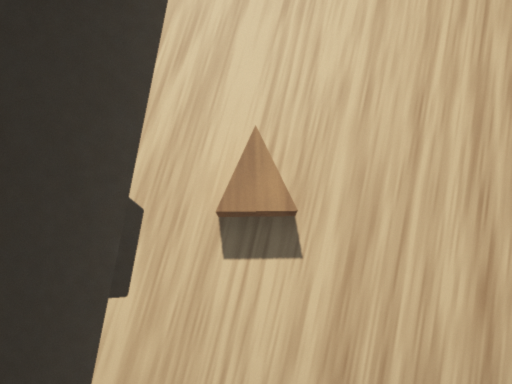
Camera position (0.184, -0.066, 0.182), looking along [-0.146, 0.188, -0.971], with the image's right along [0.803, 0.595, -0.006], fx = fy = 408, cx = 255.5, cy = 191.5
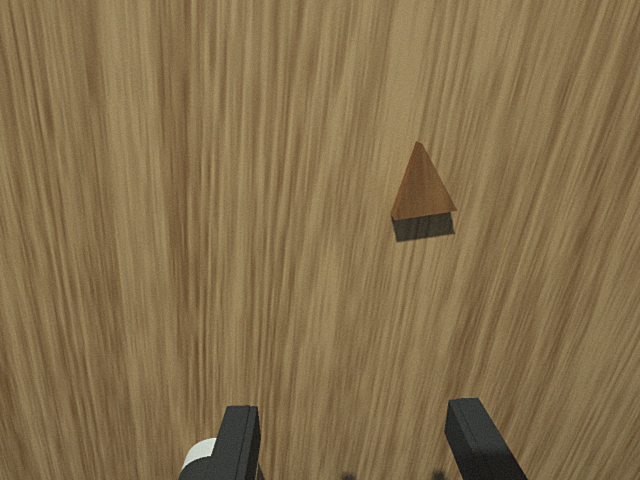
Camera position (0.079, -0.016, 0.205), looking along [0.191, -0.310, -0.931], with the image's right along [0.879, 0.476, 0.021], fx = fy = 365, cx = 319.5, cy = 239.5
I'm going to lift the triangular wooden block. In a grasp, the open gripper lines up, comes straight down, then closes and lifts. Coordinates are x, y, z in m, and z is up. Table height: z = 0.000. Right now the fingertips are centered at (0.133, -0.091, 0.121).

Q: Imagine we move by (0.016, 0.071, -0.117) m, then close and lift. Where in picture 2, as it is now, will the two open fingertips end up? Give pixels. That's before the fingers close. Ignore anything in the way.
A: (368, 170) and (470, 167)

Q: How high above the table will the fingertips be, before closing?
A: 0.004 m

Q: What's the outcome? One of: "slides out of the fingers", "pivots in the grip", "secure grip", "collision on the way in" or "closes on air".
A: secure grip

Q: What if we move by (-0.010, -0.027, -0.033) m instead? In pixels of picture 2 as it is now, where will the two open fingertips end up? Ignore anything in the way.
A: (218, 390) and (358, 385)

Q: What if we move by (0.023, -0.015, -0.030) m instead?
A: (305, 405) and (445, 400)

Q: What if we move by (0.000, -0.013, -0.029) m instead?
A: (255, 381) and (401, 377)
